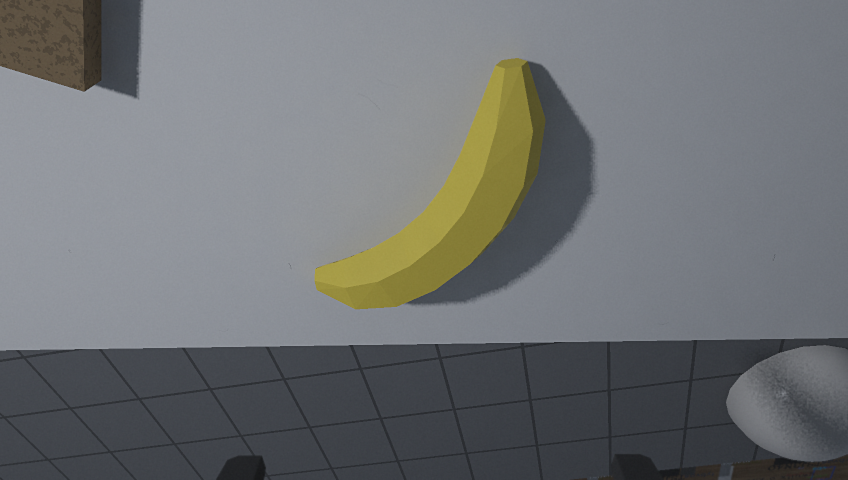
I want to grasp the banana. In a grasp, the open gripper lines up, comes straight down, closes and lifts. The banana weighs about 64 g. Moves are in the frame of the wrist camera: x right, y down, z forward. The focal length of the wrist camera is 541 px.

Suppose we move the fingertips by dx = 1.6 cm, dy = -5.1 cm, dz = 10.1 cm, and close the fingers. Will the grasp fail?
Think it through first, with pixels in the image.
Open fingertips: [386, 216] and [562, 214]
Their height above the table: 2.3 cm
Way in: clear.
The fingers overlap it by 0.5 cm from their tips.
They meet a corner or a slope.
That's too steep for friction to hold.
Answer: Yes
